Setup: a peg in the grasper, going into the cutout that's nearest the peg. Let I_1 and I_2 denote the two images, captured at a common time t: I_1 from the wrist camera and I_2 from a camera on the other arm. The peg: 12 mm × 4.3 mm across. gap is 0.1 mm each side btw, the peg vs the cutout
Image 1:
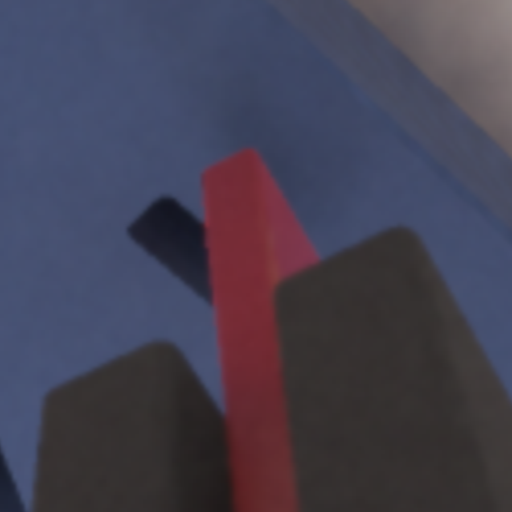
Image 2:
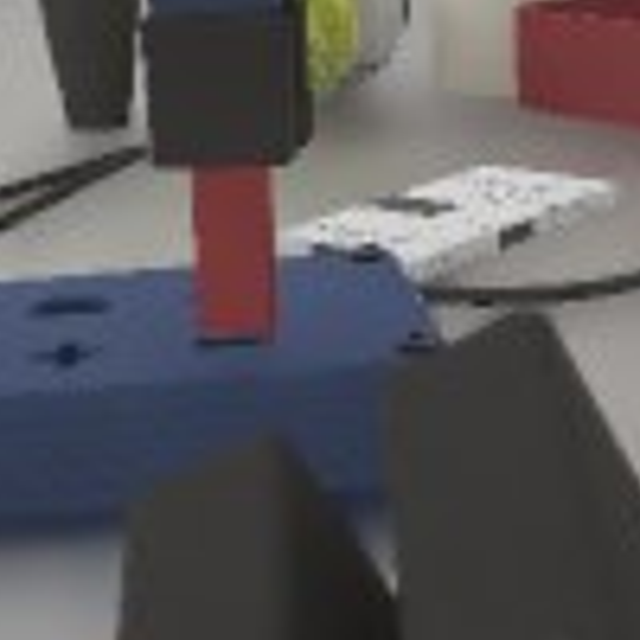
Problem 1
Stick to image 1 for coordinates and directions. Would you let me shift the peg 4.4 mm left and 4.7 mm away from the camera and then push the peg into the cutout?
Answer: No. Tilt the peg's rear end 3° away from the camera, pivoting on its tip. Turn it 17° counterclockwise, as seen from its rear end. Then make that move, and push it straight in.
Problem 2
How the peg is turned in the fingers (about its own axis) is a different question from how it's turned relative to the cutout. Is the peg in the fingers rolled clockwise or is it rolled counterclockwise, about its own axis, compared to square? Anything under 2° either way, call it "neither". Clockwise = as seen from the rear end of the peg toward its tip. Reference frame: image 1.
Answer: neither
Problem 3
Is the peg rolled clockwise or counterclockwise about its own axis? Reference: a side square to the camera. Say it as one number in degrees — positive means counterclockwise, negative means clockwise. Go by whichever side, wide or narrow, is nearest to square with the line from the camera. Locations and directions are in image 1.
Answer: 19
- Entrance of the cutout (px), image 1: (205, 263)
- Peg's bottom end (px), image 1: (266, 229)
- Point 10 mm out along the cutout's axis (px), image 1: (207, 341)
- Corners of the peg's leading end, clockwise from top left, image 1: (196, 174), (252, 144), (334, 283), (279, 311)
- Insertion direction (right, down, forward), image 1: [0.01, -0.44, 0.90]
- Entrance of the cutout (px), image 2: (233, 341)
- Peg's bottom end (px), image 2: (238, 328)
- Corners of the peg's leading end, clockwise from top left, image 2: (203, 322), (279, 325), (273, 335), (197, 332)
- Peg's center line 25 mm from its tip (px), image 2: (231, 172)
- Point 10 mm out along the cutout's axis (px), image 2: (229, 280)
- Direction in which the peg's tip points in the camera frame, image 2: [0.04, 0.96, 0.28]
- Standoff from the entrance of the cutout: 4.0 mm
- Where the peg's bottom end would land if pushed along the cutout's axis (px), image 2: (239, 353)
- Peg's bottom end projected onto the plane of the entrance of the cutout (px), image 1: (263, 201)
